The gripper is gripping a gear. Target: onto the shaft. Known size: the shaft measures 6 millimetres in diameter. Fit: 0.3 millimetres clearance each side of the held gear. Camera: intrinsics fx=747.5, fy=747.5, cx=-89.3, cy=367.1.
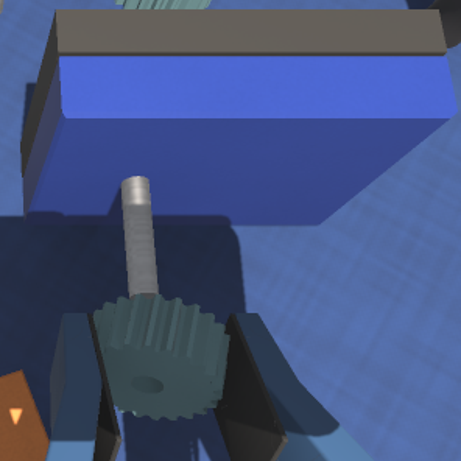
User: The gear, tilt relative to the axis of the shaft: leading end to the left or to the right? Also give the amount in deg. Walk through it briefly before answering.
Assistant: Leading end at [157, 336]
10 mm back along its center line: [149, 375]
If it were straight, that would be at [161, 382]
The difference has a component of 11.5 px to the left
At about 5.09 px/mm, that's 11.5 / 5.09 = 2.3 mm
Its rear end leans asin(2.3 / 10) = 13° that way, so its leading end points to the right
=> right, 13°
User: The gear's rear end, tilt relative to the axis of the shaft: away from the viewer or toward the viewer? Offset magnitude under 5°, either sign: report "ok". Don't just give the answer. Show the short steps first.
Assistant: If it were straight, the gear would be seen about 74° from end-on
It's seen about 55° from end-on
Its rear end leans 74 - 55 = 19° toward the viewer, so its leading end points away from the viewer
=> toward
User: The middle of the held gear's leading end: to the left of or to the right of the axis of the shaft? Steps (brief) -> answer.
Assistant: Leading end at [157, 336], shaft at [143, 297]
Gap along the axis ≈ 8.5 mm
Pushed straight on, it lands at [154, 298]
Its miss has a component of 10.0 px to the right
Scale that way ≈ 4.92 px/mm
Offset = 10.0 / 4.92 = 2.0 mm
=> right
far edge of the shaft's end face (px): [144, 301]
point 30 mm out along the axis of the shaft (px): [155, 436]
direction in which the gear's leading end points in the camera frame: [0.32, -0.83, 0.46]
